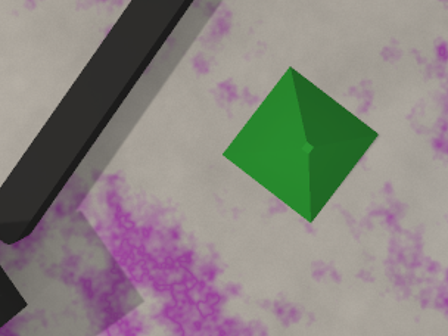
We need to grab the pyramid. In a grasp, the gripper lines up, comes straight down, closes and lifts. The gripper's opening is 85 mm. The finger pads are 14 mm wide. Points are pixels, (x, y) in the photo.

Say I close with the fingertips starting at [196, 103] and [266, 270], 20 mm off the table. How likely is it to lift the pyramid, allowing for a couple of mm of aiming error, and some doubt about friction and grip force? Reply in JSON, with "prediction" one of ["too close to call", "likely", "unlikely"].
{"prediction": "unlikely"}
